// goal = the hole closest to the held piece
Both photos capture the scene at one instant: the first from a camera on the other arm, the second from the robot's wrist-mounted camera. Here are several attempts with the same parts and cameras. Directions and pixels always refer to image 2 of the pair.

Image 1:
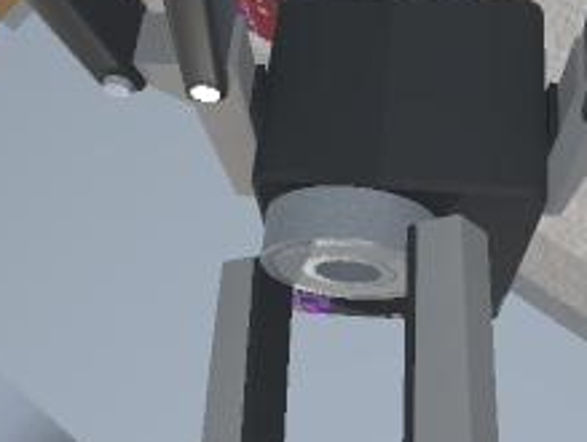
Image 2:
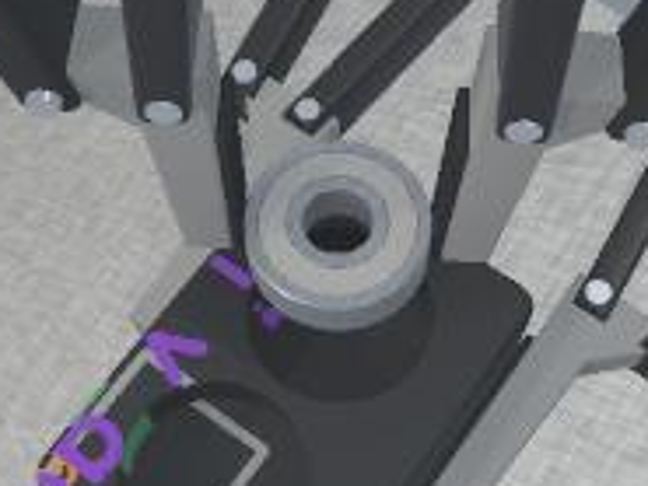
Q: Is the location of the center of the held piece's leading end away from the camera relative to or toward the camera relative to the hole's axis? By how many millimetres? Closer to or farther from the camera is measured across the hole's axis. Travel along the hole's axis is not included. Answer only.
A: 11.2 mm away

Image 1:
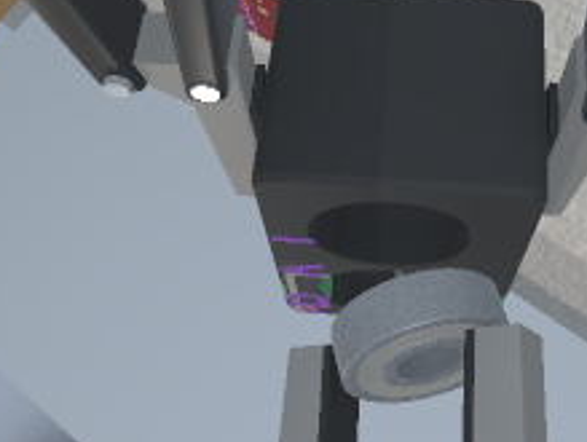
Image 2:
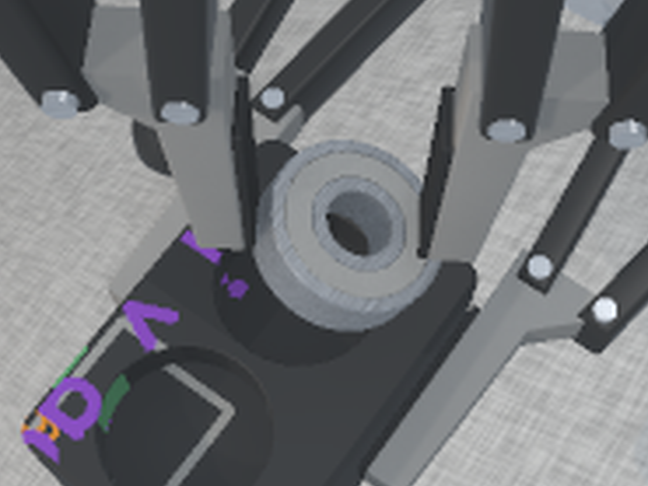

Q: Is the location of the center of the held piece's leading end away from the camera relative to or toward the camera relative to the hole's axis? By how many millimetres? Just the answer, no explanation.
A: 0.3 mm away

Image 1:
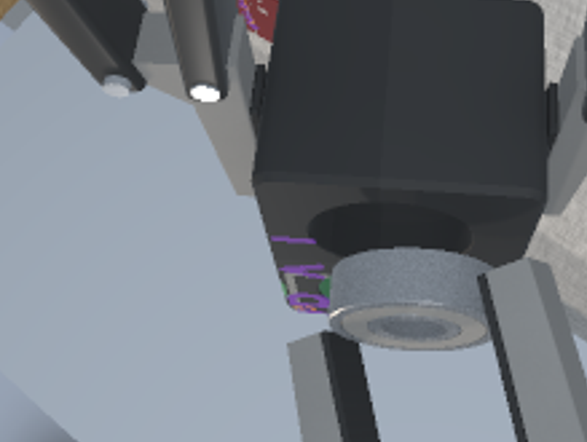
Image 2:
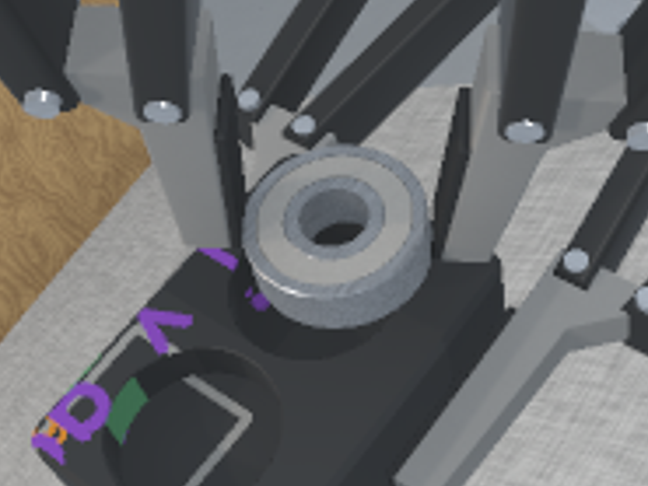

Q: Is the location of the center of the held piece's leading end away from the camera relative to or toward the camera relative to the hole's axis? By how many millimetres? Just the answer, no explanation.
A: 1.7 mm toward
